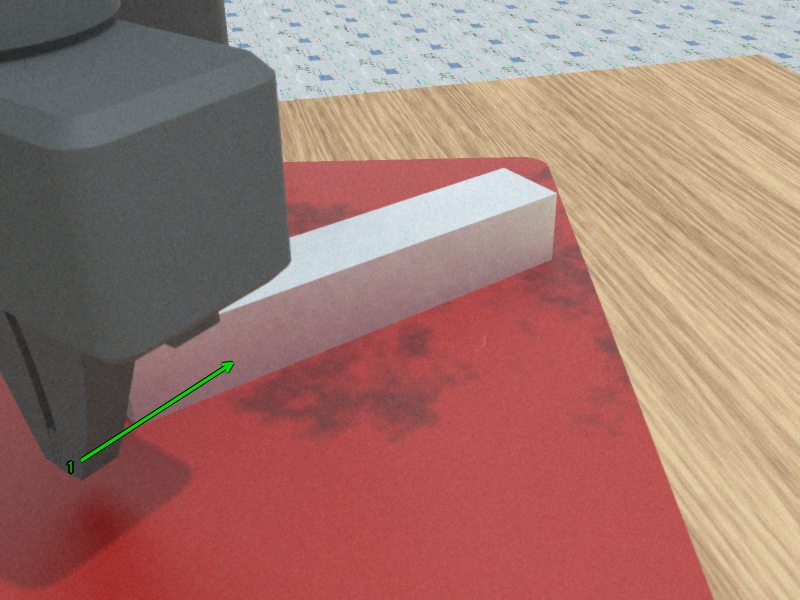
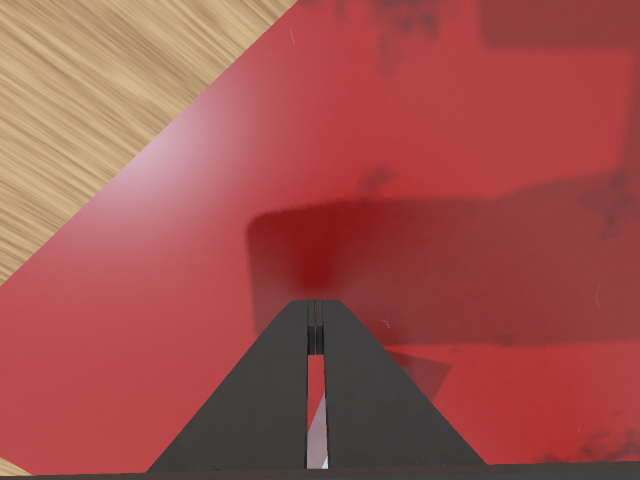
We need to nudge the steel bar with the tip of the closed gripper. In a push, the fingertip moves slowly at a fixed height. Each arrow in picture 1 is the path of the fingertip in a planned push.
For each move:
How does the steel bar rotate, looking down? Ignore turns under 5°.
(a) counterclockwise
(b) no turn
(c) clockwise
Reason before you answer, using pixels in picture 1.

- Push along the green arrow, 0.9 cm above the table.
Center of mass: [345, 279]
Path: [82, 460] to [231, 363]
Looking along the push, its line passes 0.1 cm left of the center of mass.
That leaves almost no lever to turn it.
Answer: b
